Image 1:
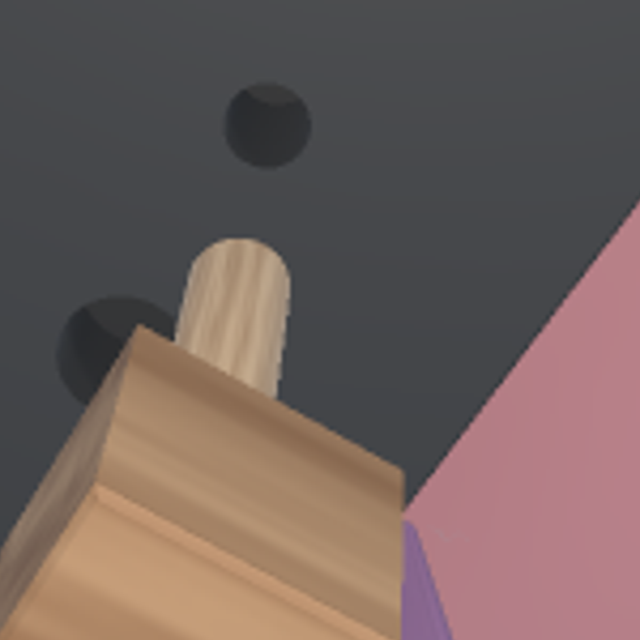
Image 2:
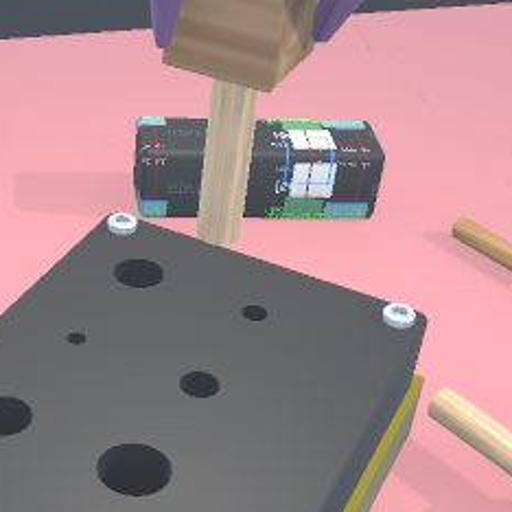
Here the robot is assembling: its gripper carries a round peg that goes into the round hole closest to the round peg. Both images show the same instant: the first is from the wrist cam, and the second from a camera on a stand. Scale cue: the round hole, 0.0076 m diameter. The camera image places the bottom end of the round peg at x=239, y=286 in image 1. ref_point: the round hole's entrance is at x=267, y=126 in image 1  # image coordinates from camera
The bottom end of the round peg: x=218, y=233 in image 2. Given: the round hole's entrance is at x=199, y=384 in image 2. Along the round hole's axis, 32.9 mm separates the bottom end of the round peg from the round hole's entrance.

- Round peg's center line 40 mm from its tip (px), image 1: x=182, y=590
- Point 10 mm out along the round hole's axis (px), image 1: x=259, y=169
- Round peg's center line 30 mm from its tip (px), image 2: x=238, y=64
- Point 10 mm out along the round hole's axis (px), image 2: x=204, y=341
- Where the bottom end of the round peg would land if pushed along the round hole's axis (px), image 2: x=199, y=384
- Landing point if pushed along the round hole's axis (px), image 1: x=267, y=126
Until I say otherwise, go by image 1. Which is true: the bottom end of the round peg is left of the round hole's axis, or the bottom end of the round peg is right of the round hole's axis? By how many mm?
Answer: 0.0 mm
